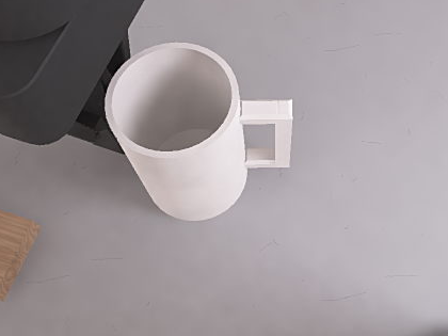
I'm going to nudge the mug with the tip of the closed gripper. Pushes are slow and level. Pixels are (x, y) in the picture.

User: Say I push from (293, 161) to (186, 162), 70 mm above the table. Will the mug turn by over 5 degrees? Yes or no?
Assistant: Yes
